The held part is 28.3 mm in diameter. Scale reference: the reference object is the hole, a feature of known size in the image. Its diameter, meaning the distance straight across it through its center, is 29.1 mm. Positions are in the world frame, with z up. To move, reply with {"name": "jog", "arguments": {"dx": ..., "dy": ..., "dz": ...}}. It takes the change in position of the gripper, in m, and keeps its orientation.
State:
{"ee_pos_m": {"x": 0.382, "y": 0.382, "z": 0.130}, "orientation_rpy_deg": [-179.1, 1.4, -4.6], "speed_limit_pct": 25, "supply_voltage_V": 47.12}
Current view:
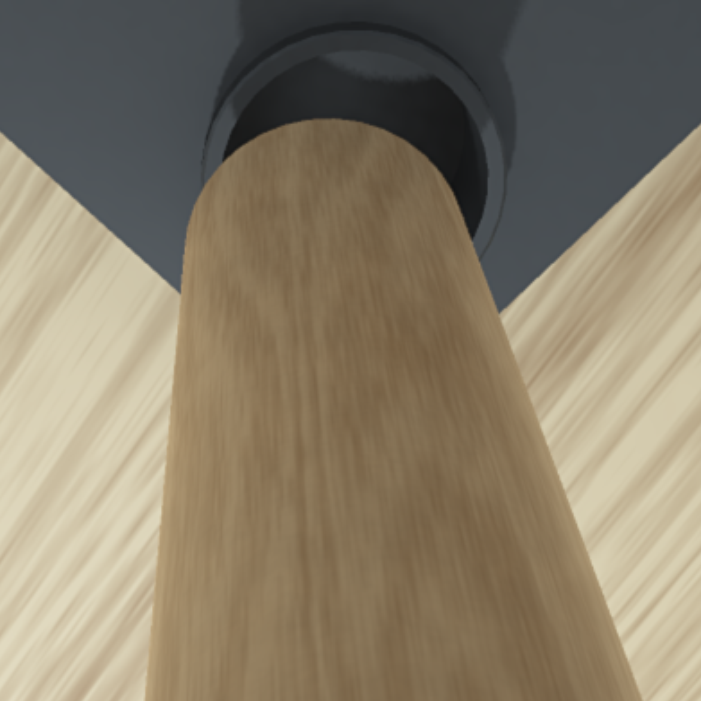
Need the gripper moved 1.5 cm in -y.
{"name": "jog", "arguments": {"dx": 0.000, "dy": -0.015, "dz": 0.000}}
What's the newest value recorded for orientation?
[-179.1, 1.4, -4.6]
